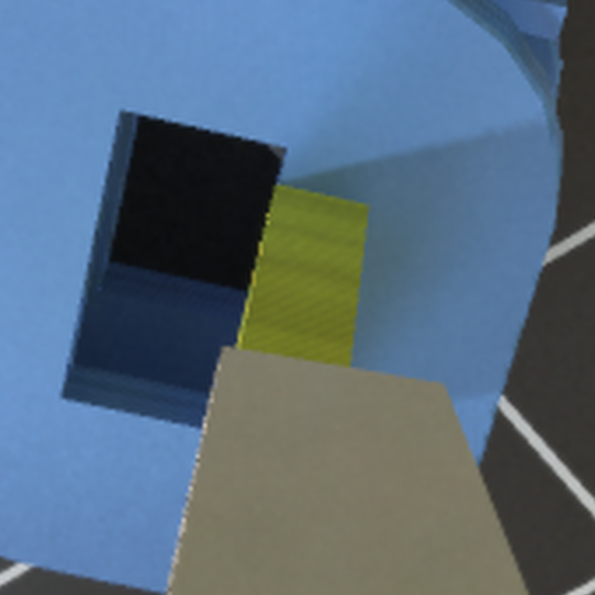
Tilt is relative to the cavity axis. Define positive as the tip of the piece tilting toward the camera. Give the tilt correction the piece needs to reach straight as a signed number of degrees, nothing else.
7.2

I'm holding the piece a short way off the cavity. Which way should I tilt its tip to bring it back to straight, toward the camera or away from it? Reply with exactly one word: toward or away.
toward

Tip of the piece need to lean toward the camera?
Yes

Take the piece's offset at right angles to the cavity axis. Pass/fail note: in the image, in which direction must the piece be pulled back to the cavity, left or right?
Left

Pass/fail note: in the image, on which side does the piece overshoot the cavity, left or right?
Right
